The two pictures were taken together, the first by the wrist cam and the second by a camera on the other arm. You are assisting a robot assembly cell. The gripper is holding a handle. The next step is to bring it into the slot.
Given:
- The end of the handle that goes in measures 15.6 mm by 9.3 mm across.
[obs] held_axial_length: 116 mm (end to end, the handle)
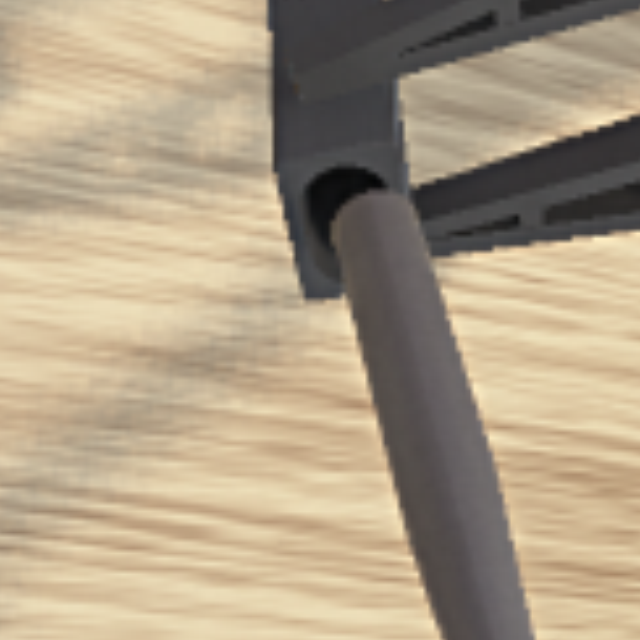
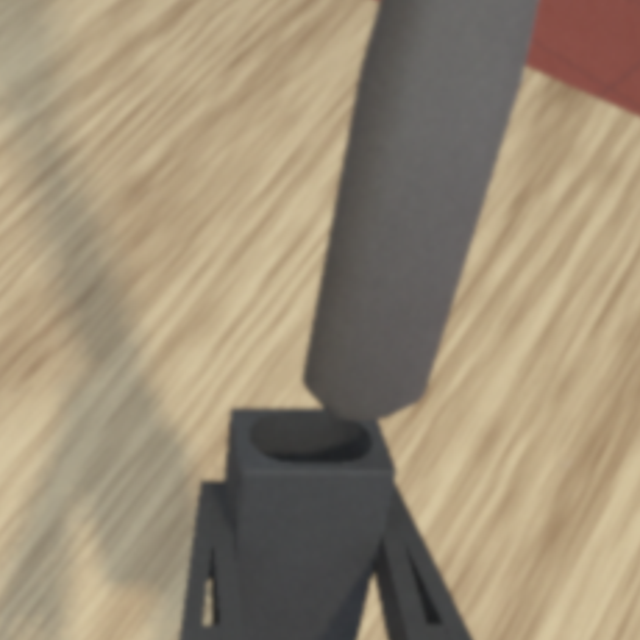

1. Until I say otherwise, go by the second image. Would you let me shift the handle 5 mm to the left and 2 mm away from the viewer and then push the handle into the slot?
No. Tilt the handle's tail end 2° to the left and 6° away from the viewer, pivoting on its leading end. Then make that move, and slide it straight in.

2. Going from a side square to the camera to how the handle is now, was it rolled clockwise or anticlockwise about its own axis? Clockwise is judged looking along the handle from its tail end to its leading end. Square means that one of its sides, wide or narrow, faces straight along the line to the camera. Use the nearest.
Anticlockwise

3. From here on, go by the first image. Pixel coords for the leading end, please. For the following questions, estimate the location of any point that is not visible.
(373, 230)

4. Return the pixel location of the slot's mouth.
(349, 226)

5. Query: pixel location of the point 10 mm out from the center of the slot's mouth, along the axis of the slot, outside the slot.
(353, 278)

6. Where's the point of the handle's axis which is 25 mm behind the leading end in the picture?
(413, 370)

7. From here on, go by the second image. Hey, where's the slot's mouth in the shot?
(310, 437)

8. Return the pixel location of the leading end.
(358, 404)

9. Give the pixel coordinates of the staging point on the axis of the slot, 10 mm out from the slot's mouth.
(319, 378)

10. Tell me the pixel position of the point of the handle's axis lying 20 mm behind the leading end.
(389, 278)

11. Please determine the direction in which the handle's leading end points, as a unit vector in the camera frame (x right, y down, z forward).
[-0.01, 0.76, 0.65]

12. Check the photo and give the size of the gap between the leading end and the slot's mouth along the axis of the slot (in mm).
8 mm

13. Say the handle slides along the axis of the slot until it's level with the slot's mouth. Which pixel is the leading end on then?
(349, 452)

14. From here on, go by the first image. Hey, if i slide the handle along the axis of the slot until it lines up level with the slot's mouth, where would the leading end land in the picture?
(369, 188)
